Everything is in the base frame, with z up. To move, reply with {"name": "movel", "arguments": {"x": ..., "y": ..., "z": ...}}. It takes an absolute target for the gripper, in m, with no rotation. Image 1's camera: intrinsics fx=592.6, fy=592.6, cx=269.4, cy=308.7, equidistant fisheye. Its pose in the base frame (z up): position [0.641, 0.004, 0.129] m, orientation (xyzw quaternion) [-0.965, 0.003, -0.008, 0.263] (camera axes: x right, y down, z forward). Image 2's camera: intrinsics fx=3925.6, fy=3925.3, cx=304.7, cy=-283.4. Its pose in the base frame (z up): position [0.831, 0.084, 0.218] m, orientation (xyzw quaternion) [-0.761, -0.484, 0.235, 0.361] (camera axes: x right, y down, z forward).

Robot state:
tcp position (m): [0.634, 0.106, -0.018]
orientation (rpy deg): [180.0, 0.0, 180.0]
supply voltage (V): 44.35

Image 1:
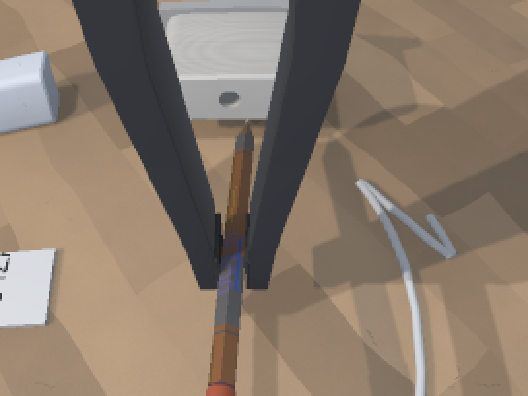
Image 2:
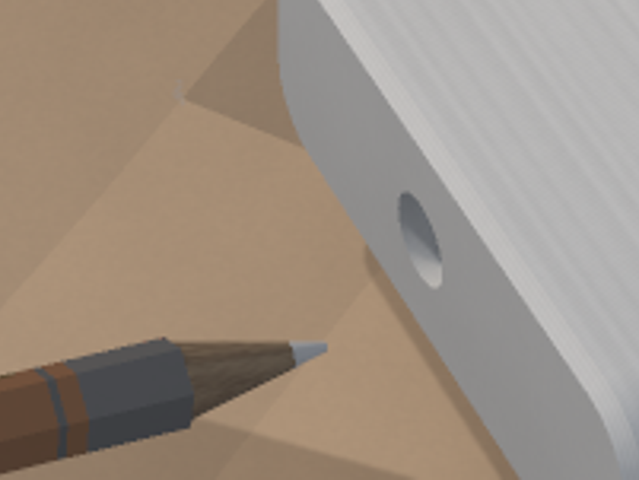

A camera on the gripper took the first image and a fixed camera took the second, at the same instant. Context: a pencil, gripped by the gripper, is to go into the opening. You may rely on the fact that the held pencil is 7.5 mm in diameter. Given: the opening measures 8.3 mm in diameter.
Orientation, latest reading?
[180.0, 0.0, 180.0]
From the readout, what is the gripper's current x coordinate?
0.634
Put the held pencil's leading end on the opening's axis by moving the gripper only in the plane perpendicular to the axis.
{"name": "movel", "arguments": {"x": 0.627, "y": 0.106, "z": -0.018}}
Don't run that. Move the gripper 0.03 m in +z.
{"name": "movel", "arguments": {"x": 0.634, "y": 0.106, "z": 0.012}}
